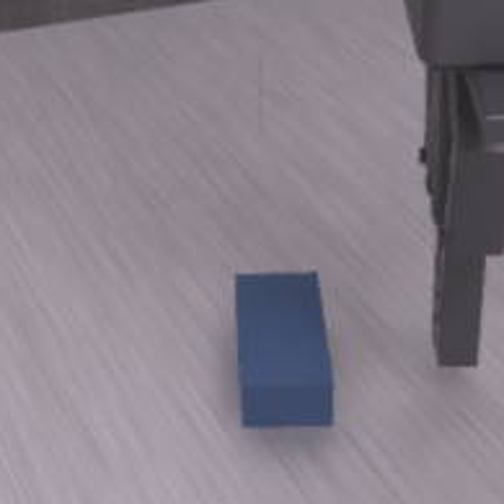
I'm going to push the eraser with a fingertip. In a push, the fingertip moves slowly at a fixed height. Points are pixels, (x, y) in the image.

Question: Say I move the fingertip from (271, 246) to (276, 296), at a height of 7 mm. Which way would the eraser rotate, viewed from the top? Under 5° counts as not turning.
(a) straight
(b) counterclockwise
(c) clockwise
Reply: a
